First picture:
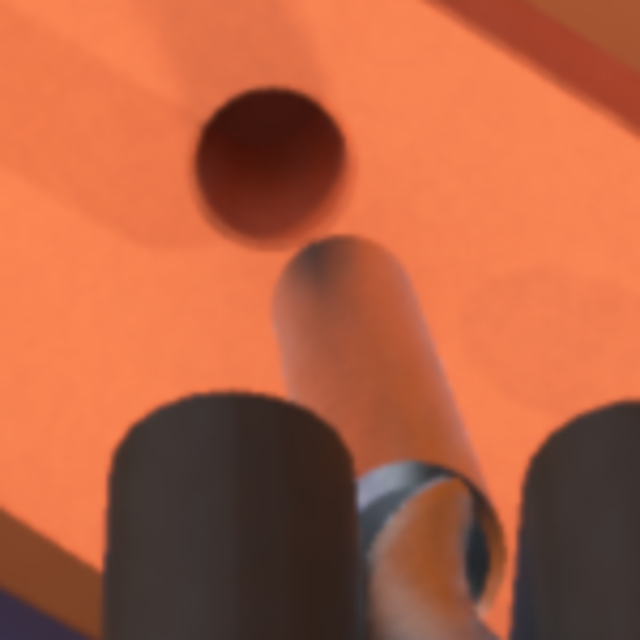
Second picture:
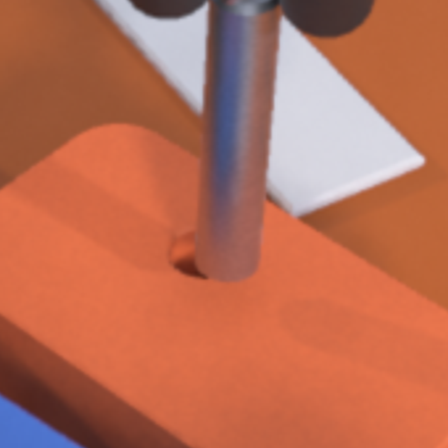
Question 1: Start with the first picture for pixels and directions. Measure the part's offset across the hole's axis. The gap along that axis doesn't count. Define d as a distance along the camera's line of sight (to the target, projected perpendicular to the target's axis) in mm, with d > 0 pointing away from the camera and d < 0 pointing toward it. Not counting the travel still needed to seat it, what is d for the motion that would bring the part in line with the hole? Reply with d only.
-6.3
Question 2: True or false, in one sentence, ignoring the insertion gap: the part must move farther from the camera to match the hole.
False, it must not move farther from the camera.
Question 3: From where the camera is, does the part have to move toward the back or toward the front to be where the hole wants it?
front
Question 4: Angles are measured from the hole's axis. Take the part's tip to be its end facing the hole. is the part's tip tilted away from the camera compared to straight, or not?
yes
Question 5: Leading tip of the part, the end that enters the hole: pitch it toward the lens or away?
Toward the lens
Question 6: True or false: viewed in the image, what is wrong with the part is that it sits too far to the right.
True
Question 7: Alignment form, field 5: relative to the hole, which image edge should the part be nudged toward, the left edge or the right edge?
Left edge
